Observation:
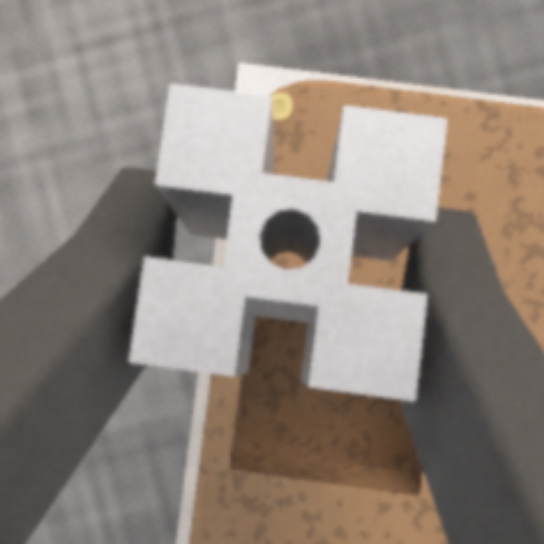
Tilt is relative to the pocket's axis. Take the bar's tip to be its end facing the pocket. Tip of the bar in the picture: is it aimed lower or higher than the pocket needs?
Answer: lower

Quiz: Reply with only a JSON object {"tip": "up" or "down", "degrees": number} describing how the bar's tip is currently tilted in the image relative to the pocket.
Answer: {"tip": "down", "degrees": 6}

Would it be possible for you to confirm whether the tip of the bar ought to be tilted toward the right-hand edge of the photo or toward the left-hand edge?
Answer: It ought to be tilted toward the right-hand edge.

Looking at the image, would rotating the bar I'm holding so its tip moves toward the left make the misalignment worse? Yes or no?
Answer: Yes

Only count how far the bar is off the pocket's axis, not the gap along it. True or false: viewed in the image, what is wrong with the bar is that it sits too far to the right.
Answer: False

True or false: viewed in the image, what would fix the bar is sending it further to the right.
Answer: True

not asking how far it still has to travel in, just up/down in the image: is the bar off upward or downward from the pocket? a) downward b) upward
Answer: b

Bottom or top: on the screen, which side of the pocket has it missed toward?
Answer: top

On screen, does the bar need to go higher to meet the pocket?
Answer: No
